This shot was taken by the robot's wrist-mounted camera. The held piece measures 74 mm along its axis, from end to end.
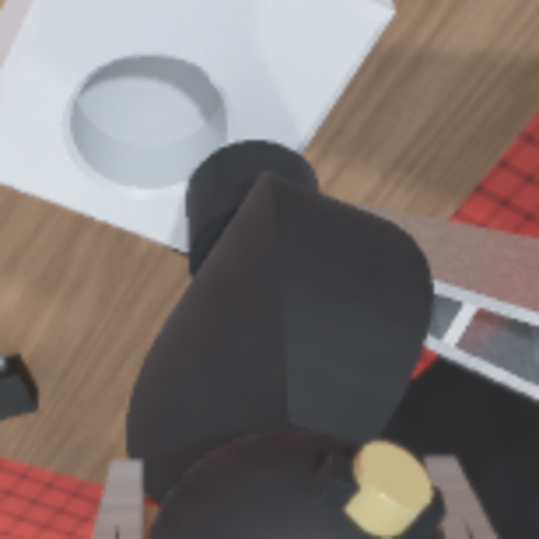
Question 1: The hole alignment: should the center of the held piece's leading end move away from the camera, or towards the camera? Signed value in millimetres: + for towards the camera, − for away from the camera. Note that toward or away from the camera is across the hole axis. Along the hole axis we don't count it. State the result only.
11
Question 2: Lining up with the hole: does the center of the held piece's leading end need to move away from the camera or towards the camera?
Towards
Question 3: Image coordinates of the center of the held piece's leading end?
(252, 192)
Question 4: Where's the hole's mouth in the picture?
(149, 129)
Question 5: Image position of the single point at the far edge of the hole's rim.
(155, 193)
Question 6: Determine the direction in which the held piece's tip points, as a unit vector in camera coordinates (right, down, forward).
[-0.02, -0.66, 0.75]
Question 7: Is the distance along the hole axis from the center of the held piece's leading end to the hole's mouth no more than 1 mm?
Yes
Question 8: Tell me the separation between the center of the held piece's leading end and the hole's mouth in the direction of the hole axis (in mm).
0 mm
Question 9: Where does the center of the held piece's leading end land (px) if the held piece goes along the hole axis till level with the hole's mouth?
(252, 190)
